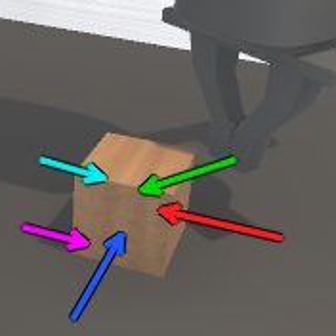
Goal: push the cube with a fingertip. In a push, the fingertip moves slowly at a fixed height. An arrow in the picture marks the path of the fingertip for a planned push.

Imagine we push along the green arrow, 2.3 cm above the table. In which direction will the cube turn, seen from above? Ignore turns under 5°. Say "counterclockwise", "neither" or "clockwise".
clockwise
